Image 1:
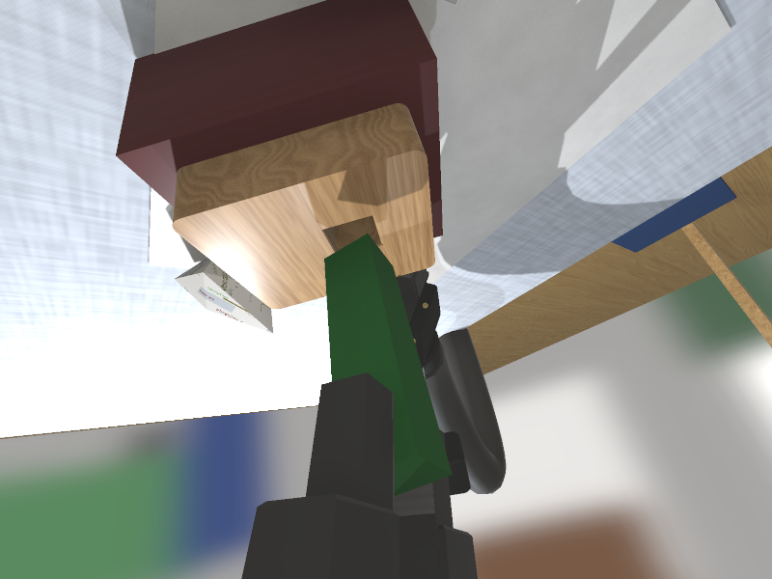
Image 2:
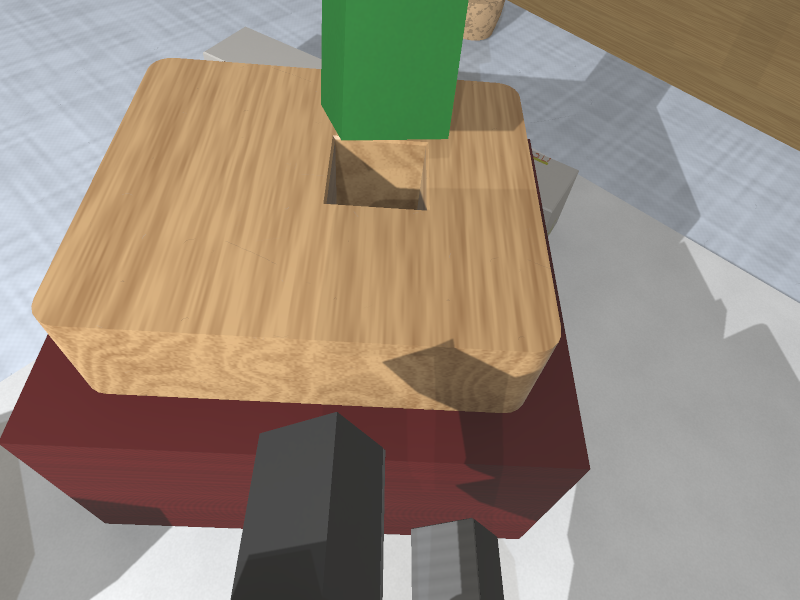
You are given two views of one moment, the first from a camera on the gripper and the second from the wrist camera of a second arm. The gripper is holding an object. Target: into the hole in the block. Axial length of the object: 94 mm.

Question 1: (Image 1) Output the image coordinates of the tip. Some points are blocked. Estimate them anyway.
(359, 262)
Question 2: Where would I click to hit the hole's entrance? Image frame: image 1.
(354, 237)
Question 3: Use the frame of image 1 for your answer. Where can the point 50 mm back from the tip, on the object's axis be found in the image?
(375, 348)
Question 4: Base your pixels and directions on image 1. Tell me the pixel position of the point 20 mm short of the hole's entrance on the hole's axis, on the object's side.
(361, 272)
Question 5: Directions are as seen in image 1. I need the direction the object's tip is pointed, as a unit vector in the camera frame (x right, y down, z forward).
[-0.18, -0.69, 0.70]
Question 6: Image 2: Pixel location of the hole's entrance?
(378, 171)
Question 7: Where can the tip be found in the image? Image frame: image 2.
(381, 121)
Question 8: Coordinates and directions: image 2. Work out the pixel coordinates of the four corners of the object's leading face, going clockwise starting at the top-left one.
(320, 104), (414, 104), (448, 139), (341, 140)
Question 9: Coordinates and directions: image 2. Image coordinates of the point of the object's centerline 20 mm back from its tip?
(389, 22)
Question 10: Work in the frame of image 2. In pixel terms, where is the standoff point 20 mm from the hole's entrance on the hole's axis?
(382, 99)
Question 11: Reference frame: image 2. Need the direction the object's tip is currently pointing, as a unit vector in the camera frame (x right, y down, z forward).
[-0.09, 0.81, 0.58]
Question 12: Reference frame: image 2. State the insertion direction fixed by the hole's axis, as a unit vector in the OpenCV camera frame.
[-0.07, 0.58, 0.81]
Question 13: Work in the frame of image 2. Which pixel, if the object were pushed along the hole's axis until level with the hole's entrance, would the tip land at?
(378, 171)
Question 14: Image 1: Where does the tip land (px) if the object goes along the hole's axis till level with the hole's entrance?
(354, 237)
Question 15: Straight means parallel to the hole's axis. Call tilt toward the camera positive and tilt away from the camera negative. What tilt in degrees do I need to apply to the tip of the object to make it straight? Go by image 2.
-18°
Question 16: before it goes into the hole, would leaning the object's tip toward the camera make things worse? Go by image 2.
yes
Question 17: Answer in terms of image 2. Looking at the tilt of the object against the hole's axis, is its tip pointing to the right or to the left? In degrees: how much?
Left, 1 degree
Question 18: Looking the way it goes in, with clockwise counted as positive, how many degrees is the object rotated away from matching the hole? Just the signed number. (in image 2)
-16
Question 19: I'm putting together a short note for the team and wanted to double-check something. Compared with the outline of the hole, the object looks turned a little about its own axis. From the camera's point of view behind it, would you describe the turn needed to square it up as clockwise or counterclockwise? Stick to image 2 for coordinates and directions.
Clockwise
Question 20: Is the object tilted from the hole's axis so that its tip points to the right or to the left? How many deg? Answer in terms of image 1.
Right, 1 degree
